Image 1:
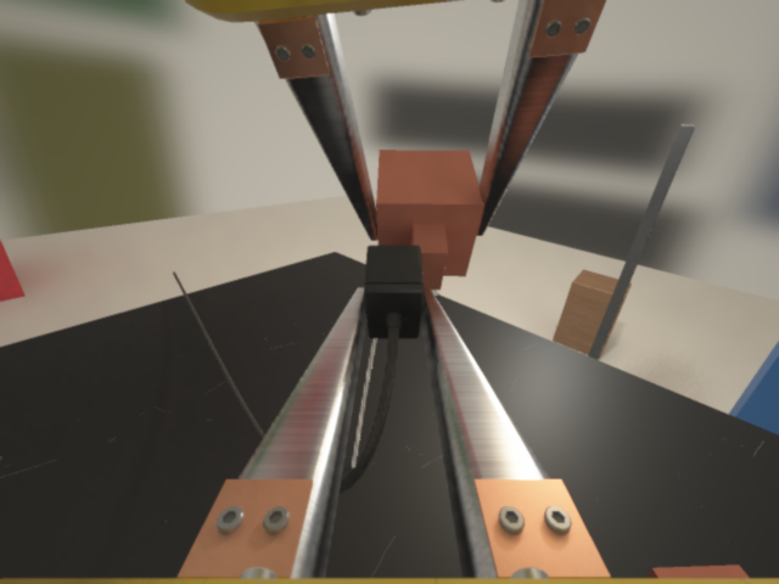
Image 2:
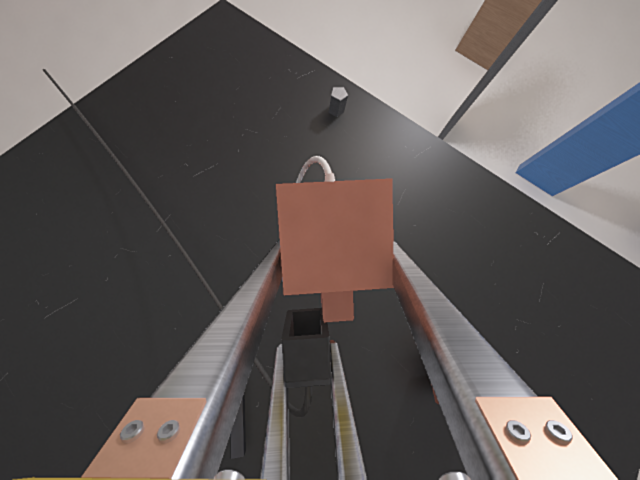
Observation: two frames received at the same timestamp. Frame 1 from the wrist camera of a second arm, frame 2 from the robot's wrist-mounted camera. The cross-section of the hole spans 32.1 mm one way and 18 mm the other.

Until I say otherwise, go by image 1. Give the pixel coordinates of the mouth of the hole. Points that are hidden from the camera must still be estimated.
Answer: (393, 273)

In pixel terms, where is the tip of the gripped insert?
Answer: (428, 272)

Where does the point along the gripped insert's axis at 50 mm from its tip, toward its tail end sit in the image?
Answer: (423, 213)

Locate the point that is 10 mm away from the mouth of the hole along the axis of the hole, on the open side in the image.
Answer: (393, 259)

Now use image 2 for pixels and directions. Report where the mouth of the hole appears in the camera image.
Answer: (305, 322)

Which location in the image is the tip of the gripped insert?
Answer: (336, 310)

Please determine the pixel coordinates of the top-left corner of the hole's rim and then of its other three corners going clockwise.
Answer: (292, 312), (319, 310), (321, 334), (288, 336)

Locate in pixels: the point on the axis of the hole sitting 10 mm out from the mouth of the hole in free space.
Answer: (304, 306)

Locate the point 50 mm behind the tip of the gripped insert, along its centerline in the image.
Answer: (332, 230)

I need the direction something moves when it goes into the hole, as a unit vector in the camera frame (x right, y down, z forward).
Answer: [0.05, 0.99, 0.12]

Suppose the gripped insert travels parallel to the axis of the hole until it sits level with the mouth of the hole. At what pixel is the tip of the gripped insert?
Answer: (336, 316)

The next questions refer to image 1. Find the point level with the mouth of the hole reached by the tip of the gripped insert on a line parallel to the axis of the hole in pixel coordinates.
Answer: (429, 278)

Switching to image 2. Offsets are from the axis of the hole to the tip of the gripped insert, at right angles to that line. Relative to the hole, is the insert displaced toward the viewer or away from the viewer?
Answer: Away from the viewer

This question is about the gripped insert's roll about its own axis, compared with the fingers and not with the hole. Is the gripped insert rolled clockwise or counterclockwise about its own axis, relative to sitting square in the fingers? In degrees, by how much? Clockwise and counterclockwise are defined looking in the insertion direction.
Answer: Counterclockwise, 5 degrees

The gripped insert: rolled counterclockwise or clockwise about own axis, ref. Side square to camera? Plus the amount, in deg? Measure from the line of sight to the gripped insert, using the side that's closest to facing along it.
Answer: Counterclockwise, 5 degrees
